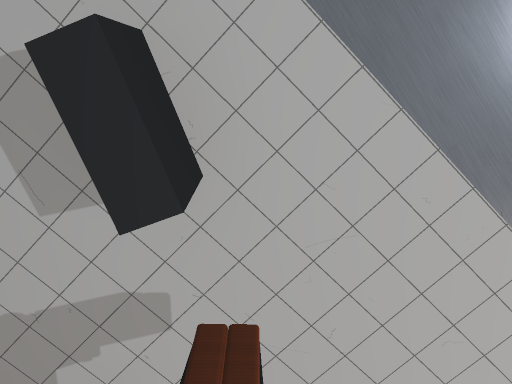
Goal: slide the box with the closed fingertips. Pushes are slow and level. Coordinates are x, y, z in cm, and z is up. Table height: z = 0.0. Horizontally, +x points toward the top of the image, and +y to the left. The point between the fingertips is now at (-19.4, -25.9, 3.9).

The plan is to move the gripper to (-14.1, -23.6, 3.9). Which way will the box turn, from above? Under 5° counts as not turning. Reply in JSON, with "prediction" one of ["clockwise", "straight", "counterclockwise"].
{"prediction": "straight"}

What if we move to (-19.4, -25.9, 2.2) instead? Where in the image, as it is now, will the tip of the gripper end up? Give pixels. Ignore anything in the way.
(231, 319)

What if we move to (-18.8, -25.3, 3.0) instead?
(214, 318)
